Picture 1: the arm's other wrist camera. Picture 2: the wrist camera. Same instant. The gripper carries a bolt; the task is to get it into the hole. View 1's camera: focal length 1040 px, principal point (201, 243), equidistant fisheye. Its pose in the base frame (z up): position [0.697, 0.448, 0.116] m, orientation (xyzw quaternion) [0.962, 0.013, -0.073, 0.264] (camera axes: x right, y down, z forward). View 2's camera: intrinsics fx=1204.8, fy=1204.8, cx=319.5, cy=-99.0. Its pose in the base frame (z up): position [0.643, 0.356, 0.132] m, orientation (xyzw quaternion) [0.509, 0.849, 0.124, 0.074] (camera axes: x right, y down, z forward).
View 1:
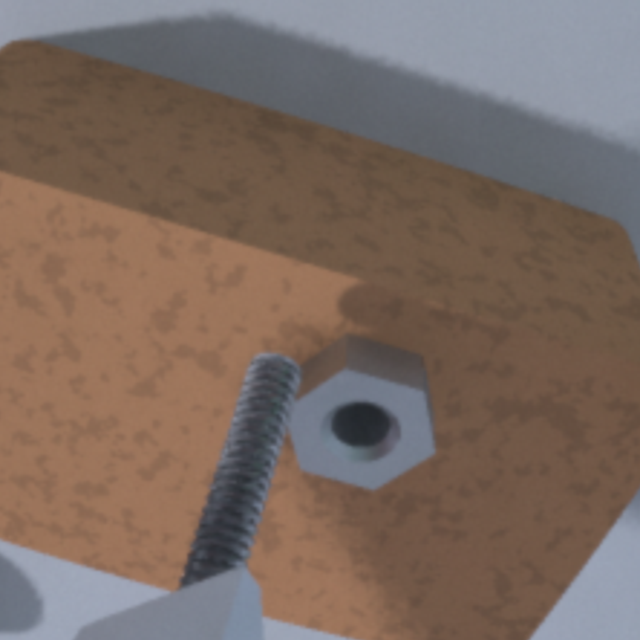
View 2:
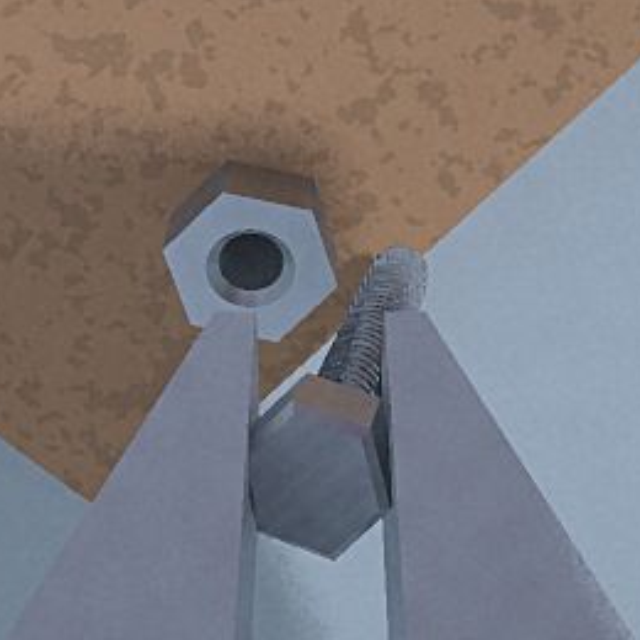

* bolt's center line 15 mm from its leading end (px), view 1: (232, 513)
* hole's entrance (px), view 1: (360, 432)

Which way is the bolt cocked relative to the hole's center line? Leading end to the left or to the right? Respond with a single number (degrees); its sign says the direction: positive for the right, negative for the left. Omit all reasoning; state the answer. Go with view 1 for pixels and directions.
8

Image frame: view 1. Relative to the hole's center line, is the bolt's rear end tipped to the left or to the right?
left
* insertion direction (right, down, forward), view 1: [0.15, -0.51, 0.85]
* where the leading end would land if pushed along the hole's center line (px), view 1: (280, 340)
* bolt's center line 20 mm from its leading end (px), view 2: (363, 362)
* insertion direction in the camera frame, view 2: [0.00, -0.29, 0.96]
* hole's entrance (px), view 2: (250, 268)
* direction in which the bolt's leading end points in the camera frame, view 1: [0.28, -0.73, 0.63]

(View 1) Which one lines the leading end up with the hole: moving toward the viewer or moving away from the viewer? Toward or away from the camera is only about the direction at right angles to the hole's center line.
away

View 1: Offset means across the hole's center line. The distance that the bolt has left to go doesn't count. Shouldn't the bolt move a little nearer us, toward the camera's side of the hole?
No
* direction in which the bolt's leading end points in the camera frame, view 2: [0.20, -0.01, 0.98]

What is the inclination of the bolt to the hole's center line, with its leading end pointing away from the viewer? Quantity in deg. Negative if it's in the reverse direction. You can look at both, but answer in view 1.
-18
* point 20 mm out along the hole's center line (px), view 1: (353, 586)
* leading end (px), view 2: (401, 272)
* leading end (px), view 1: (276, 367)
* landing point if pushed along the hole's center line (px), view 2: (398, 245)

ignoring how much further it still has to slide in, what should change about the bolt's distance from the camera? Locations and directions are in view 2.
make it farther

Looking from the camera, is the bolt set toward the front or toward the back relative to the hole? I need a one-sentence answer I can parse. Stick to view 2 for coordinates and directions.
It is set toward the front.
